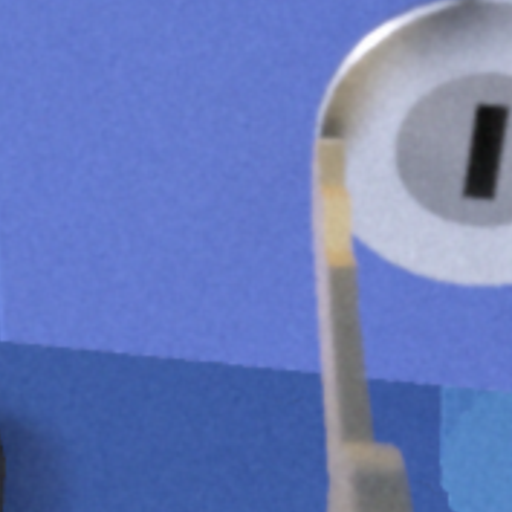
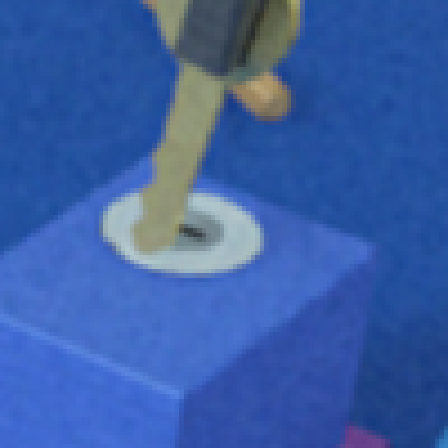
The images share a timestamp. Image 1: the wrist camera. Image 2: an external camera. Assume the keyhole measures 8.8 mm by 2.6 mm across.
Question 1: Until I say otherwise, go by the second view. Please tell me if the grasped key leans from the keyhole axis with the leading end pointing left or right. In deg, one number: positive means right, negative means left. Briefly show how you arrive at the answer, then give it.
Leading end at (143, 251)
30 mm back along its center line: (198, 93)
If it were straight, that would be at (166, 91)
The difference has a component of 31.9 px right
At about 6.36 px/mm, that's 31.9 / 6.36 = 5.0 mm
Its tail end leans asin(5.0 / 30) = 10° that way, so its leading end points left
=> -10
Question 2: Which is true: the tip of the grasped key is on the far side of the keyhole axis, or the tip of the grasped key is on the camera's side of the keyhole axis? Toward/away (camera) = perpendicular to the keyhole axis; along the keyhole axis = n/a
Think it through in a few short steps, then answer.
The second view: leading end at (143, 251), keyhole at (181, 228)
The first view: leading end at (326, 151), keyhole at (485, 152)
Let g be the gap along the axis, d the offset away from the second view's camera, and s the offset to the right in the second view
s ≈ -5.6 mm
In the second view it looks -4.4 mm out along the axis: 0.86 g + 0.5 d = -4.4
In the first view it looks -12.2 mm across the axis (right is positive): 0.94 d + 0.33 s = -12.2
Solving: g = 1.3 mm, d = -11.0 mm
=> Camera's side
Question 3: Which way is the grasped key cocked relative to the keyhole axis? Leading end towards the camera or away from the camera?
Towards
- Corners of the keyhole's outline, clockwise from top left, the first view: (476, 102), (510, 105), (494, 200), (461, 197)
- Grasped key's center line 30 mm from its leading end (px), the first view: (350, 447)
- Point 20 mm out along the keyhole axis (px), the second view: (197, 124)
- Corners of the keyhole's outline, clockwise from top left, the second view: (154, 222), (163, 216), (208, 235), (200, 241)
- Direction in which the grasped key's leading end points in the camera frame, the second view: [-0.18, 0.81, 0.56]
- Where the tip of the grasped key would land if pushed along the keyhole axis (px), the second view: (142, 257)
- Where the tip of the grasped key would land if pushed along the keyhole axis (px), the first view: (327, 142)
